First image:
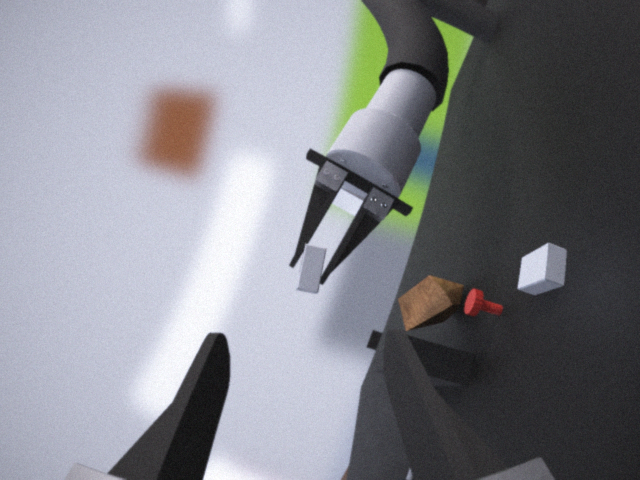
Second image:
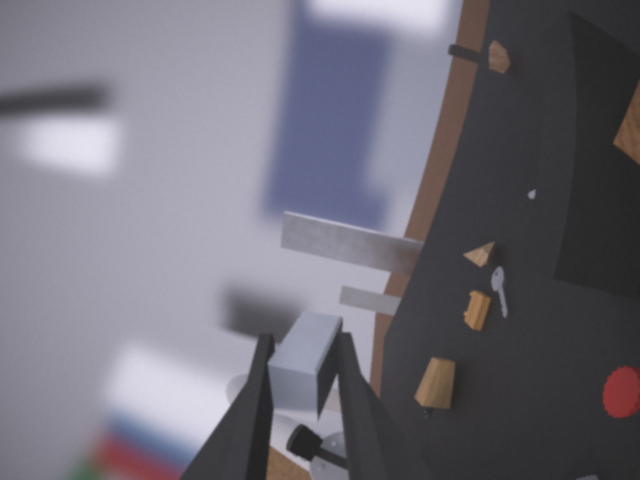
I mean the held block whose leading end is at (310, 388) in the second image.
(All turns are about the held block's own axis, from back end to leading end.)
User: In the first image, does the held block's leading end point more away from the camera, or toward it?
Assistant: toward
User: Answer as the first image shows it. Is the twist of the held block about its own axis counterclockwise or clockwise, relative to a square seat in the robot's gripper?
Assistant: counterclockwise
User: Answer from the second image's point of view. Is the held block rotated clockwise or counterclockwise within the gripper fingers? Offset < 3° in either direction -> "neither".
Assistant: clockwise
